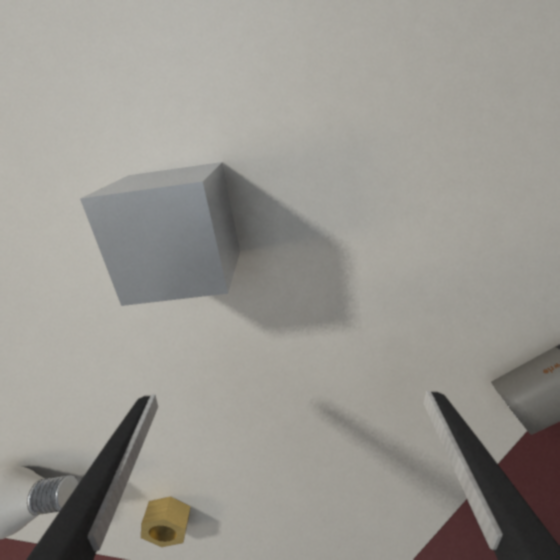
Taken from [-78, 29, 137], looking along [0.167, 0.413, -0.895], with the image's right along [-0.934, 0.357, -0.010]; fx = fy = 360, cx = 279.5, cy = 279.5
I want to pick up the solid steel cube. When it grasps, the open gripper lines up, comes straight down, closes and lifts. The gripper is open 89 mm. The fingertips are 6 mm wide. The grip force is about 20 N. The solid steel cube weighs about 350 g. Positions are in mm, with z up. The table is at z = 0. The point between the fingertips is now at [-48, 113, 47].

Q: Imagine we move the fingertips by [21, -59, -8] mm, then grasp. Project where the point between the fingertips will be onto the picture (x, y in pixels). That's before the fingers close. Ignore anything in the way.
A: [154, 255]

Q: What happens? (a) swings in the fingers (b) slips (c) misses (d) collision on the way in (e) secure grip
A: c

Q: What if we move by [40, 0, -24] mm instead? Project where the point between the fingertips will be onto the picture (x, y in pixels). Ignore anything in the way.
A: [198, 381]

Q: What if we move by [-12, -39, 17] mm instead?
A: [279, 323]

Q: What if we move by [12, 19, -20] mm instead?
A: [278, 402]

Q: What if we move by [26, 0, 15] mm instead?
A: [210, 458]

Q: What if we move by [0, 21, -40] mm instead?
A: [304, 366]

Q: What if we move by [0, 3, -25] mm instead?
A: [291, 357]
